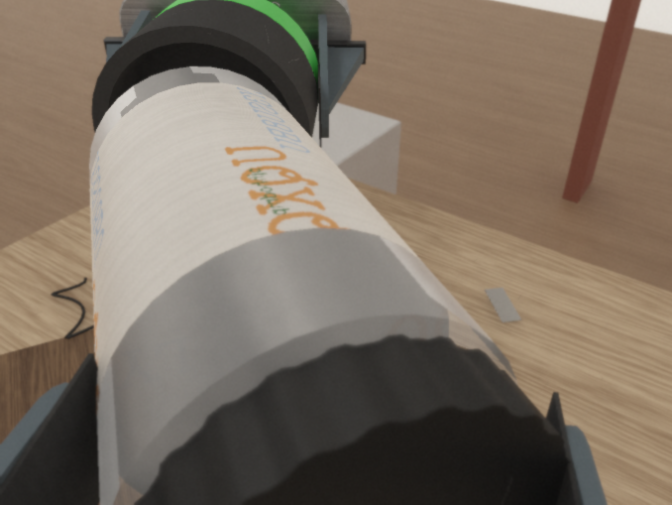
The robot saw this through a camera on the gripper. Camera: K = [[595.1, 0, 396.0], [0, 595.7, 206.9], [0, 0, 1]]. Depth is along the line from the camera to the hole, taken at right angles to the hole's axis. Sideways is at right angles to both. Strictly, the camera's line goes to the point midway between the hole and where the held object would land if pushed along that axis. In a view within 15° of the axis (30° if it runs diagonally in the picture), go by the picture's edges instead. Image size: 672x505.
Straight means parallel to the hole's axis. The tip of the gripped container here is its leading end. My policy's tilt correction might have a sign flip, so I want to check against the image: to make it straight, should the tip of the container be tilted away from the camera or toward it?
The tip should be tilted toward the camera.
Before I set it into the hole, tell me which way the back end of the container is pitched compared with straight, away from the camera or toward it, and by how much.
Toward the camera by 15°
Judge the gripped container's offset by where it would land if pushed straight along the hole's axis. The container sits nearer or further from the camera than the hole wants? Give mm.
Nearer, 3.9 mm.
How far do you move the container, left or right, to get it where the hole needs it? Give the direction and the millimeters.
3.7 mm left
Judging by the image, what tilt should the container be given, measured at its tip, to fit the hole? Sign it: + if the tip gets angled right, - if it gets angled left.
17°
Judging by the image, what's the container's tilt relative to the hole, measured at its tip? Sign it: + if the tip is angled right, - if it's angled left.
-17°
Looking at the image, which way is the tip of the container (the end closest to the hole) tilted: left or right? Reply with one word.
left
